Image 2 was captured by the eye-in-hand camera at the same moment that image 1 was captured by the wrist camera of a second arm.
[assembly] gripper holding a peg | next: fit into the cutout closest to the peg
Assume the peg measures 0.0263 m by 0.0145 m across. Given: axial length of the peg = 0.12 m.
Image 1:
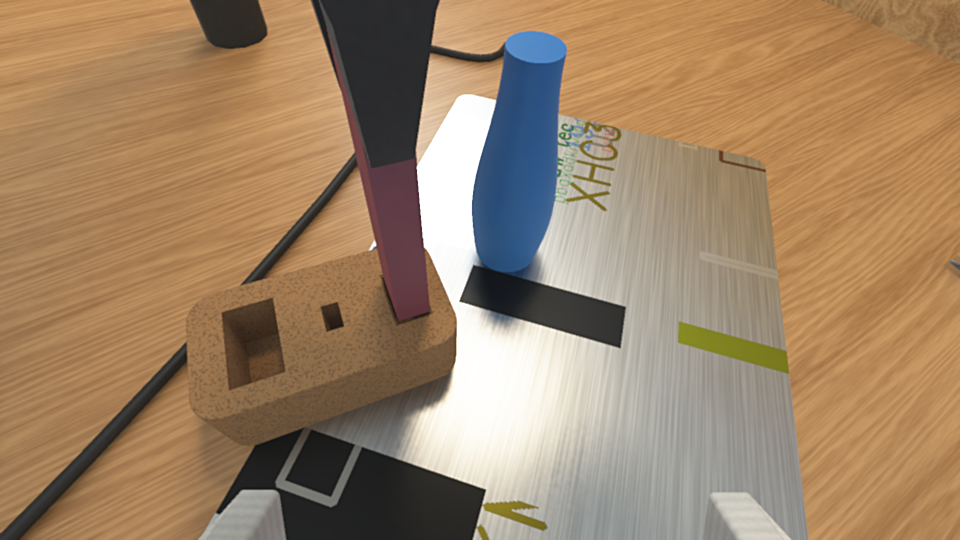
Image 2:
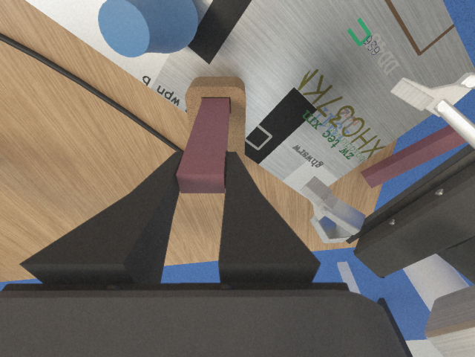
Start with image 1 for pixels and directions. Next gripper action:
It's lined up and straight, so guide it straight in.
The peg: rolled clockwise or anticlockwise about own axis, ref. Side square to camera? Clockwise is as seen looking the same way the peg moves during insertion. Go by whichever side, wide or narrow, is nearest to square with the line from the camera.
Anticlockwise
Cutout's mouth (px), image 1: (405, 294)
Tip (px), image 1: (405, 292)
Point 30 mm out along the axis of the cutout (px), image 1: (399, 254)
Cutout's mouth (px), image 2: (216, 105)
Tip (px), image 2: (216, 105)
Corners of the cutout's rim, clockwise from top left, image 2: (202, 97), (229, 97), (230, 112), (203, 112)
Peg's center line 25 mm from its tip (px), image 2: (214, 115)
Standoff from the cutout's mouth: 1.1 mm
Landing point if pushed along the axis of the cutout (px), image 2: (216, 105)
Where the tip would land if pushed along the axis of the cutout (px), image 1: (406, 294)
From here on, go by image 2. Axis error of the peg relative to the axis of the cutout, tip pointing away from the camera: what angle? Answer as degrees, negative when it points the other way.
0
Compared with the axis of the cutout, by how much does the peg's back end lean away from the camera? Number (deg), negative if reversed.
0
